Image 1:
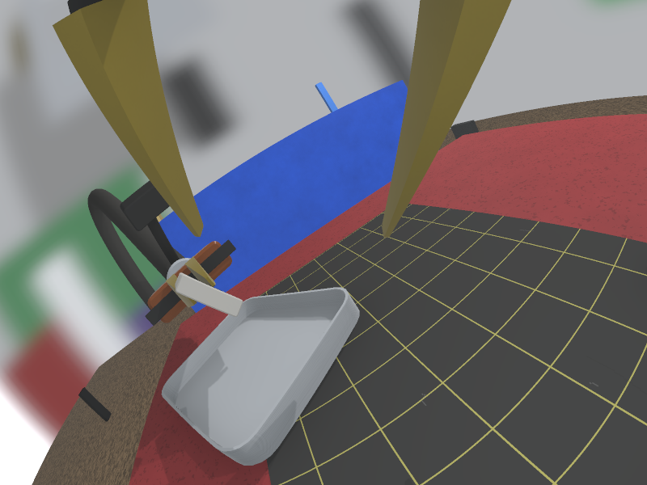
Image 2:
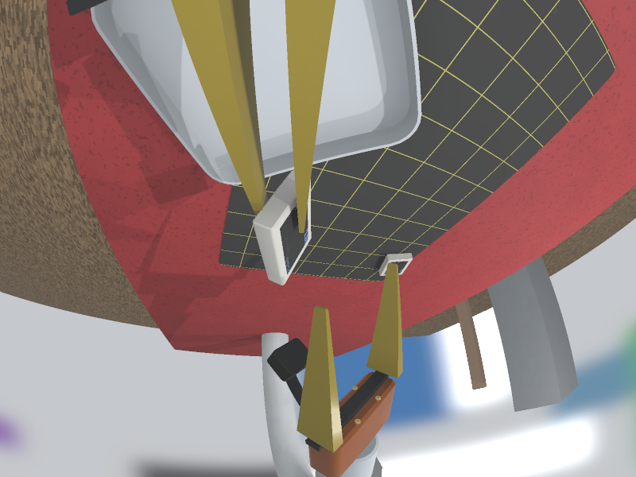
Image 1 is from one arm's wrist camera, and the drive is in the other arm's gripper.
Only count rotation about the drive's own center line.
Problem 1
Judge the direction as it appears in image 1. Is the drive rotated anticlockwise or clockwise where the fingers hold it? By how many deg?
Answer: 25° anticlockwise

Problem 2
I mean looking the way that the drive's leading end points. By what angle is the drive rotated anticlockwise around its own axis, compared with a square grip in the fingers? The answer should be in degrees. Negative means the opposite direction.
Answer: -25

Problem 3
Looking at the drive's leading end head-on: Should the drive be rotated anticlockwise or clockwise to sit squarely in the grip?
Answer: clockwise

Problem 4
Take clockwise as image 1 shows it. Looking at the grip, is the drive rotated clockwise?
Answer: no
